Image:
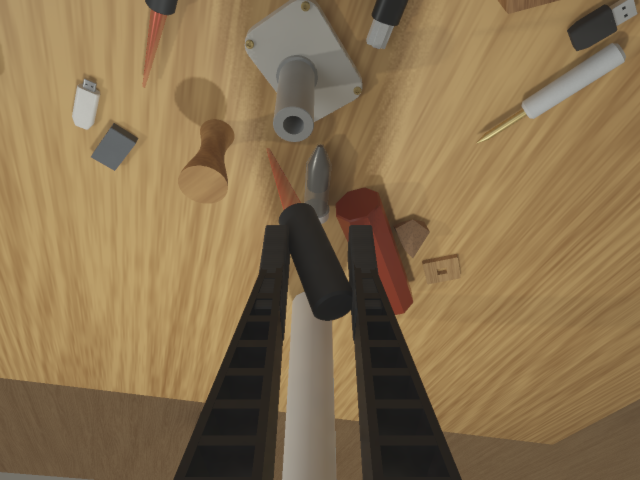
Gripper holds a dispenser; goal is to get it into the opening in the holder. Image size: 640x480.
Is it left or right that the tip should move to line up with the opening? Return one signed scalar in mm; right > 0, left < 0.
12.1
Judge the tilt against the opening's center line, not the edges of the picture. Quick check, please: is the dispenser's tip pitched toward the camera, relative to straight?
No
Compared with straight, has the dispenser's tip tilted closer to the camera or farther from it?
Farther from the camera.
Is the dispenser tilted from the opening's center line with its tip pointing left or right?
left
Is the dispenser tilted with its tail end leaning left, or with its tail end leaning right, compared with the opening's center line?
right
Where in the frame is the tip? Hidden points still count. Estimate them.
(268, 149)
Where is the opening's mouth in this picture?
(293, 125)
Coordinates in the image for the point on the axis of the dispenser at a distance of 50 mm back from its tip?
(294, 210)
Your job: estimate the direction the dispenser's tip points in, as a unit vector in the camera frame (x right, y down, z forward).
[-0.31, -0.67, 0.67]
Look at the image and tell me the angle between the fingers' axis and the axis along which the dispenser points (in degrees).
18°
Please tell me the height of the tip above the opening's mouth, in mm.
24.4 mm
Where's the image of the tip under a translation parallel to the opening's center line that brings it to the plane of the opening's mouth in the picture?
(271, 123)
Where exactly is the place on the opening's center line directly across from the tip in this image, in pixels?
(291, 151)
